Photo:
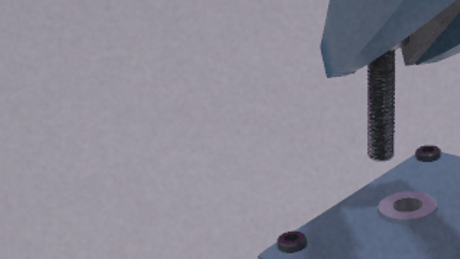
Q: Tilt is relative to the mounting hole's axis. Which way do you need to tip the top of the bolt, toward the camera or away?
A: away
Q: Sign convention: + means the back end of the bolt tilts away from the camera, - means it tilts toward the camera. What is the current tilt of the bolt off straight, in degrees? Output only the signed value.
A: -3
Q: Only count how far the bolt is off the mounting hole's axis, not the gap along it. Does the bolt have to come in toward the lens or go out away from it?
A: in
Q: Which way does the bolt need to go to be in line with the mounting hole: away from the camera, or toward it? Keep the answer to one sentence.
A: It needs to go toward the camera.
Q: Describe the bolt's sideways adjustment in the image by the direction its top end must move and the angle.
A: Left, 4°
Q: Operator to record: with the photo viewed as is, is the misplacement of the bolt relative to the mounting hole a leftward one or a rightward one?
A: Leftward
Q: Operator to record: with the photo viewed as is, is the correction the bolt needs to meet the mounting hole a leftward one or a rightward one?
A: Rightward
